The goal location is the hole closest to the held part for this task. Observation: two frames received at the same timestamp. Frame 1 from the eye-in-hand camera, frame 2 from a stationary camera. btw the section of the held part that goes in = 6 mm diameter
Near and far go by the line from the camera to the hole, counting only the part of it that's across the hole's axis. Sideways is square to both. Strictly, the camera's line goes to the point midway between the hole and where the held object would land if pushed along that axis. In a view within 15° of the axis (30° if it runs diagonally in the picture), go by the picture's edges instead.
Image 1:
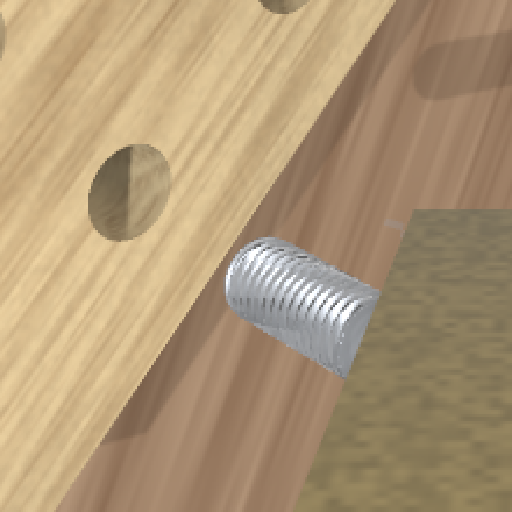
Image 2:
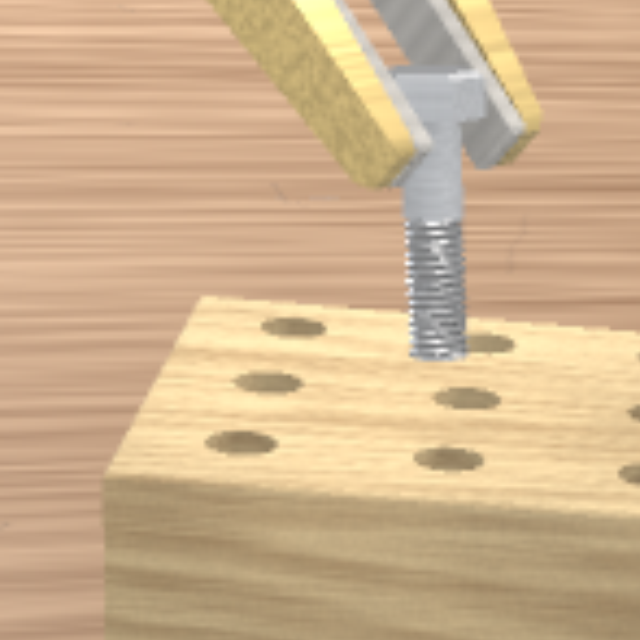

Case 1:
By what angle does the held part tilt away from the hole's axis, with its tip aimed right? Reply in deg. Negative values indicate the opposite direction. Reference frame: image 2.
4
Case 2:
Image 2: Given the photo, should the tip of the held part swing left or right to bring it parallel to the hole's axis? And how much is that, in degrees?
Left, 4°
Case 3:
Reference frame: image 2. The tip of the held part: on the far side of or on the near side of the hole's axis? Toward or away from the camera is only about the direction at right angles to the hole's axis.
Near side
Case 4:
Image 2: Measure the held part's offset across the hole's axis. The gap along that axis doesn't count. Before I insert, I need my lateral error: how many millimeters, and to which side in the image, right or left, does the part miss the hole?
1.2 mm, left
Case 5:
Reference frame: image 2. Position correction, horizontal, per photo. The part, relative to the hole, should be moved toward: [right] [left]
Right
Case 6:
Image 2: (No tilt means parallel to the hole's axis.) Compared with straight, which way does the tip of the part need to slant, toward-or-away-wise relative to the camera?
Away from the camera
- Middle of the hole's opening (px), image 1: (130, 192)
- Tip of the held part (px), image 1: (259, 276)
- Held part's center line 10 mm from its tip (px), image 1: (341, 323)
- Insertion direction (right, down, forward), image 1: [-0.76, -0.17, 0.63]
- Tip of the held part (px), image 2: (439, 356)
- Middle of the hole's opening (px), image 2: (449, 459)
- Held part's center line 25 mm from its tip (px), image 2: (428, 100)
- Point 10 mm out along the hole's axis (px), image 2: (451, 365)
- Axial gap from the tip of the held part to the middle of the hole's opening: 12.0 mm
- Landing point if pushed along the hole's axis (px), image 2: (436, 470)
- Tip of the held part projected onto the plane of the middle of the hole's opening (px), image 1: (152, 227)
